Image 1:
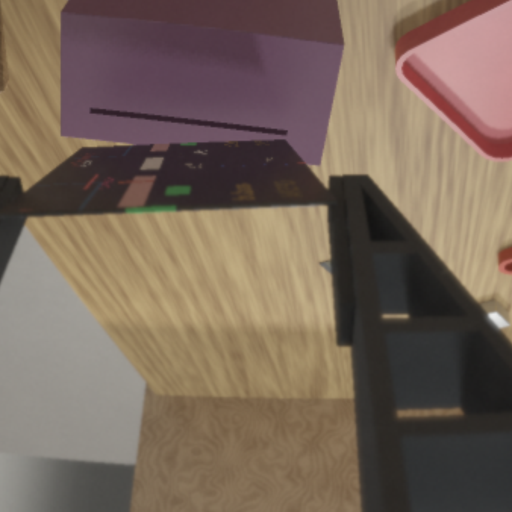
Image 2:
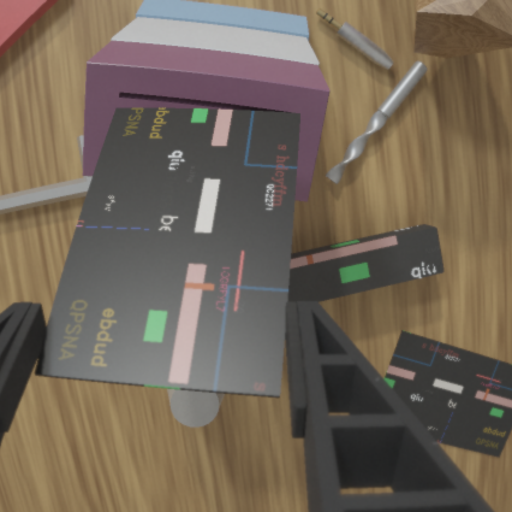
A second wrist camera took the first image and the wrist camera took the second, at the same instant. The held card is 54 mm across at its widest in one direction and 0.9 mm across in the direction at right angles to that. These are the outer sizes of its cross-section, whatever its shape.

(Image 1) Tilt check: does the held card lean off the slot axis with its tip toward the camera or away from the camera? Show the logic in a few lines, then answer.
Tip at (183, 144)
50 mm back along its center line: (174, 173)
If it were straight, that would be at (158, 268)
The difference has a component of 81.8 px toward the camera
At about 3.81 px/mm, that's 81.8 / 3.81 = 21.5 mm
Its back end leans asin(21.5 / 50) = 25° that way, so its tip points away from the camera
Final answer: away
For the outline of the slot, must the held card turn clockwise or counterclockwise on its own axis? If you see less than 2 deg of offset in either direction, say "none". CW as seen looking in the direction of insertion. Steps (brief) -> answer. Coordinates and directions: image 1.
Across its tip, its midline runs from (87, 148) to (280, 141)
Matched to the slot, that would run from (87, 134) to (279, 154)
So it's rolled about 8° counterclockwise
Final answer: clockwise
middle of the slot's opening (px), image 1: (187, 121)
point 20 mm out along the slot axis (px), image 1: (179, 161)
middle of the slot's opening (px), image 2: (208, 103)
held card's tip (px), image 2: (206, 109)
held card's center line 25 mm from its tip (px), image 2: (193, 171)
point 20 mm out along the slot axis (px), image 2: (203, 123)
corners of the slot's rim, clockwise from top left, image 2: (121, 92), (296, 113), (295, 118), (120, 97)
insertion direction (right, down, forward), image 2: [0.00, -0.59, 0.81]
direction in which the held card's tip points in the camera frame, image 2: [0.09, -0.87, 0.48]
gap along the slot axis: 10.2 mm
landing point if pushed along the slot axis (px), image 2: (208, 100)
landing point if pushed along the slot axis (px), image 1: (187, 125)
